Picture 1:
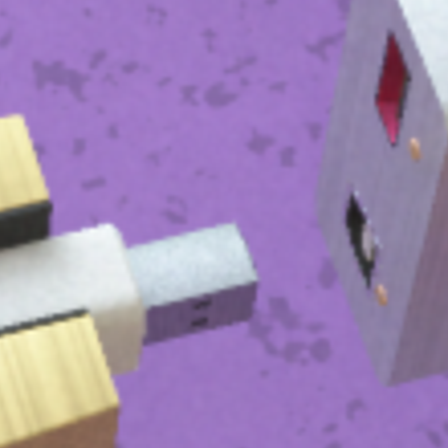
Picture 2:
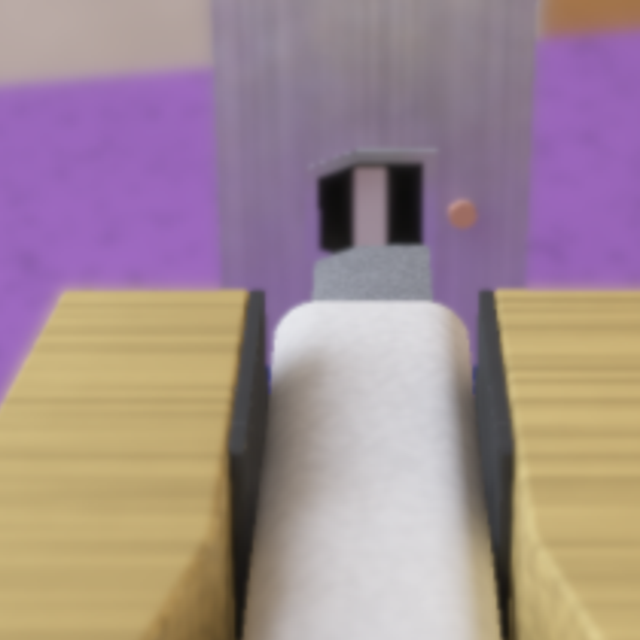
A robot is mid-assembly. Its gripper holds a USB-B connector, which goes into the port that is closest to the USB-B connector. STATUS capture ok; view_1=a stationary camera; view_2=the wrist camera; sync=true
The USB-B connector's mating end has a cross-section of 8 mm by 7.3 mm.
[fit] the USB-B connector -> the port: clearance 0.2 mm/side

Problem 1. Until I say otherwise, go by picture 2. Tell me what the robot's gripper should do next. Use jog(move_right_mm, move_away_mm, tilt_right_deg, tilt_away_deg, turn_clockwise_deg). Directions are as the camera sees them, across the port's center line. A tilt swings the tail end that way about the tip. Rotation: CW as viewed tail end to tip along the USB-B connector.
jog(-0.1, -0.1, 0, 0, 0)
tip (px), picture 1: (245, 267)
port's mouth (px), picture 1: (360, 238)
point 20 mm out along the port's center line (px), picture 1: (165, 286)
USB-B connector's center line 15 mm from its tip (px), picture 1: (97, 304)
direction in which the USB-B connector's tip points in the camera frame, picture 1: [0.96, -0.23, 0.15]
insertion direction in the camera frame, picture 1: [0.96, -0.23, 0.15]
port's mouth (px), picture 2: (370, 213)
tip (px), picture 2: (371, 298)
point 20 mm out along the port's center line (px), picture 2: (370, 364)
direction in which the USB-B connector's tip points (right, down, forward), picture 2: [0.00, -0.36, 0.93]
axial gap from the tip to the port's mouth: 12 mm
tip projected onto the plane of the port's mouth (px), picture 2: (371, 214)
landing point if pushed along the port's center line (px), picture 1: (360, 239)
